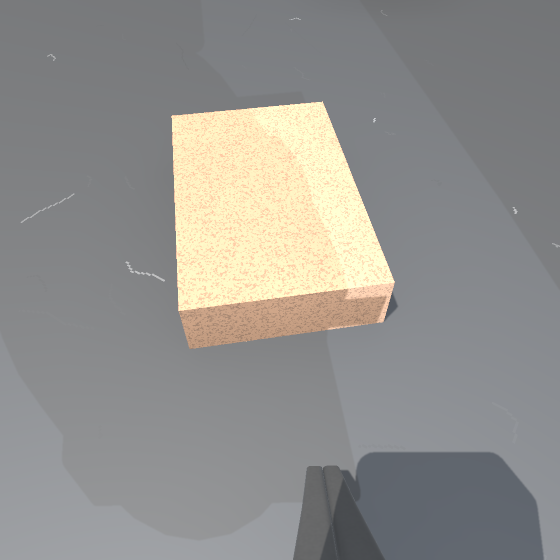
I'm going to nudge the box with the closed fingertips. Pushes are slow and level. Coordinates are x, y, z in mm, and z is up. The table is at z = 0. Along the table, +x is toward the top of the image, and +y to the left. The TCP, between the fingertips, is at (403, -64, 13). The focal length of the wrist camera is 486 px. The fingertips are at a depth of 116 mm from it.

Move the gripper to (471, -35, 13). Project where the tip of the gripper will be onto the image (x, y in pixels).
(223, 266)

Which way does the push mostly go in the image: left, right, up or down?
up

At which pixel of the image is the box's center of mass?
(265, 207)

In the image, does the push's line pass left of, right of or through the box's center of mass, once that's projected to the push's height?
Left of it

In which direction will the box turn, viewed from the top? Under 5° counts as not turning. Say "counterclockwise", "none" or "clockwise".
clockwise

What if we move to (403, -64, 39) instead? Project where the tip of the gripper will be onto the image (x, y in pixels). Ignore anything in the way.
(330, 441)

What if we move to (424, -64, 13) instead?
(317, 399)
